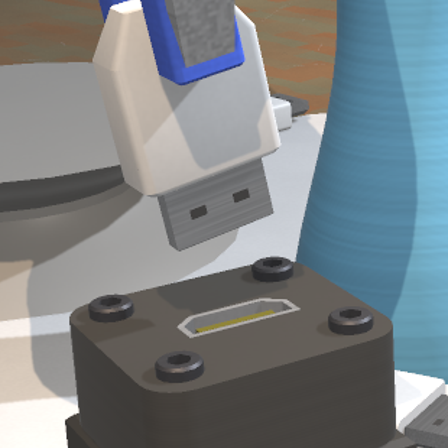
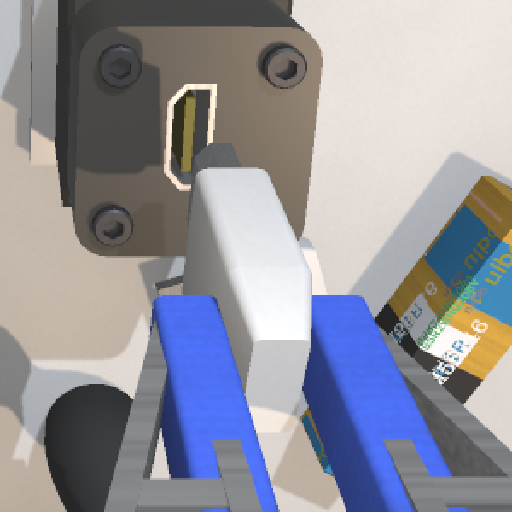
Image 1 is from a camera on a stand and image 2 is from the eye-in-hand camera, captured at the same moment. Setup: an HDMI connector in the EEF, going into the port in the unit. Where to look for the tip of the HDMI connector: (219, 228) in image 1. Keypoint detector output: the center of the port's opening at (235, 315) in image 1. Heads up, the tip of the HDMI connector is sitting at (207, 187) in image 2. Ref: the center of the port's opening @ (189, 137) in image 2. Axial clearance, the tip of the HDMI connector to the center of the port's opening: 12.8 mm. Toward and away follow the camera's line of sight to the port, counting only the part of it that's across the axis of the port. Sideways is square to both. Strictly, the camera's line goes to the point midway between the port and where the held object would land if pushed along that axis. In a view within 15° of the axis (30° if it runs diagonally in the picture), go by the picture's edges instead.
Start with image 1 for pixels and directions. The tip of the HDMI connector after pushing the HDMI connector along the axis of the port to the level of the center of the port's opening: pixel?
(226, 317)
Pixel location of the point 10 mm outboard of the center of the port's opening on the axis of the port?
(231, 246)
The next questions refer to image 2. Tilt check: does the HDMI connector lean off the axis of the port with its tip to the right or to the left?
right
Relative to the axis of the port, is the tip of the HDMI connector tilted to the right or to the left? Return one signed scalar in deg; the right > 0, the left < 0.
4
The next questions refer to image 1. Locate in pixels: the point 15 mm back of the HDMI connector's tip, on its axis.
(194, 123)
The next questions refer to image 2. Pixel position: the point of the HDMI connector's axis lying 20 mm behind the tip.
(244, 298)
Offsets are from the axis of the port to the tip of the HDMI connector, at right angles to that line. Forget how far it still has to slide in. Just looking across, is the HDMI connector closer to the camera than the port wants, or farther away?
farther away
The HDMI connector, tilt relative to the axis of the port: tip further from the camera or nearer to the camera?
nearer
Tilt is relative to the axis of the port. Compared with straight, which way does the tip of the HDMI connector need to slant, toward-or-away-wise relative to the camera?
Away from the camera
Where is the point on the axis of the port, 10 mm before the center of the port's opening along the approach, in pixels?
(204, 168)
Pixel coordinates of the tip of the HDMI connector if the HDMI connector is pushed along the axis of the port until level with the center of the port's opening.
(188, 146)
